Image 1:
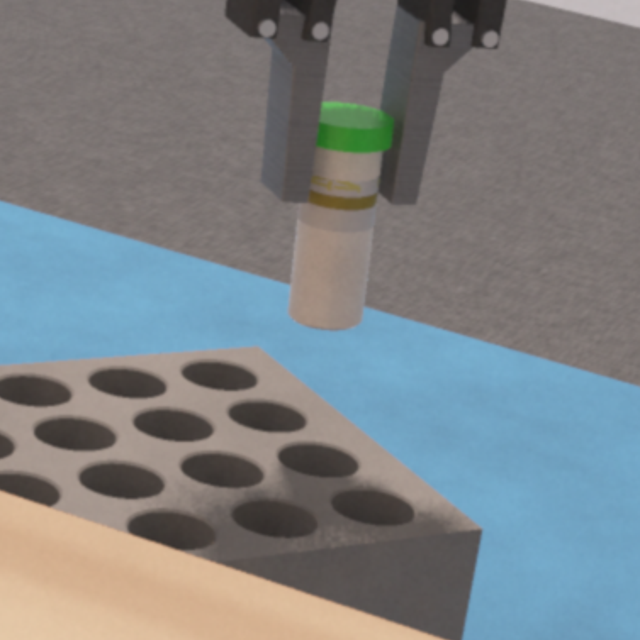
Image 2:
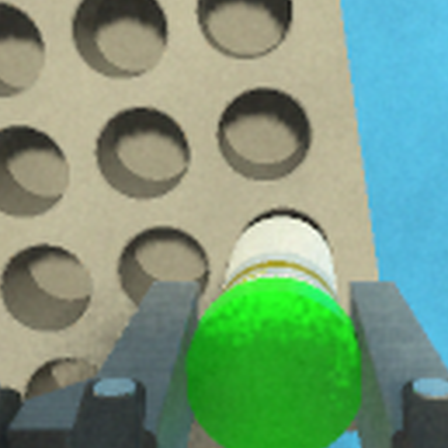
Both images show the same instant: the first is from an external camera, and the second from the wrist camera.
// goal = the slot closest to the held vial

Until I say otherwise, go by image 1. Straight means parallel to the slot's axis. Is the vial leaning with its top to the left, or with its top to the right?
Top to the left

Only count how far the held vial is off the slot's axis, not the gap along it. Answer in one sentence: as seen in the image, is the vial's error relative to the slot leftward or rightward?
Its error is leftward.

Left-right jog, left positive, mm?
-4.4 mm

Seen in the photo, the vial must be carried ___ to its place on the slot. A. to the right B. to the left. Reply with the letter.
A

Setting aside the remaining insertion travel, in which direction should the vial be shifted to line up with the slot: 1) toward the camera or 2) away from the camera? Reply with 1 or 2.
1

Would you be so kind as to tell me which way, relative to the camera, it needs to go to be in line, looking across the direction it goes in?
Toward the camera
